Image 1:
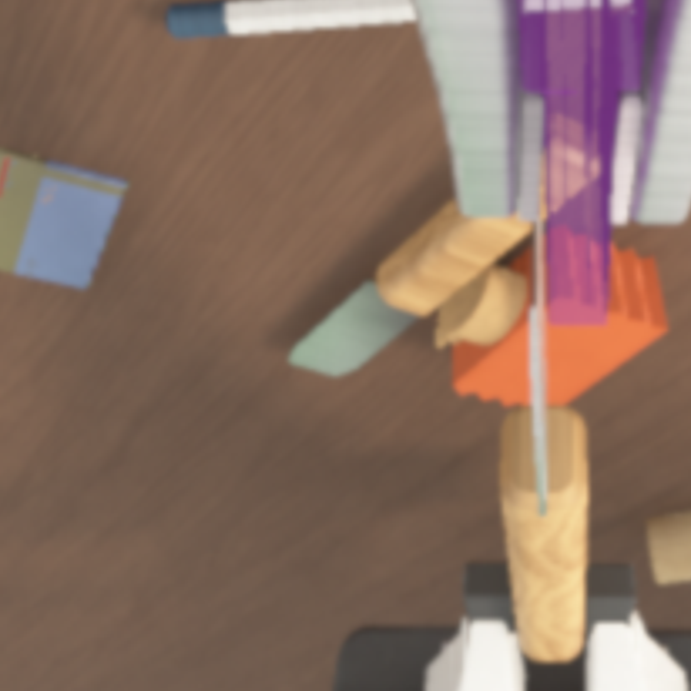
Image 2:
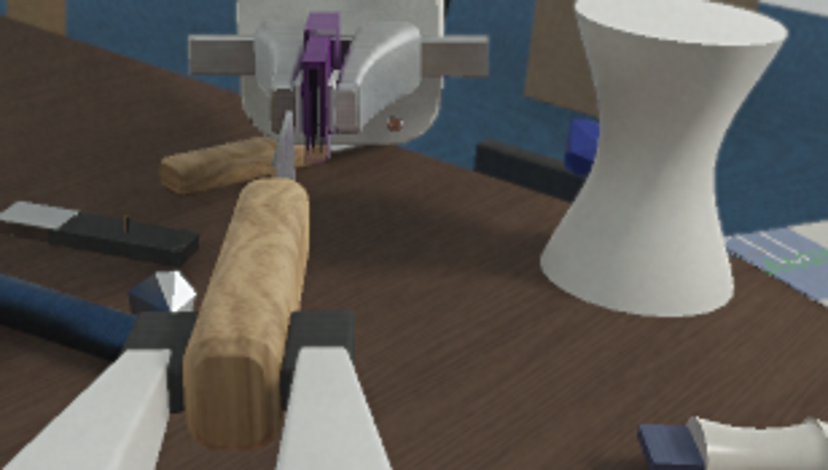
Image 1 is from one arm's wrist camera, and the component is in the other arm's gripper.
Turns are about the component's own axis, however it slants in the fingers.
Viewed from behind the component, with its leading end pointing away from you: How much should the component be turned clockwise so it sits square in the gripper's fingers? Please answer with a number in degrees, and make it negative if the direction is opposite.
0.0
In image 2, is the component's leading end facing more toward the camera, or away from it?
Away
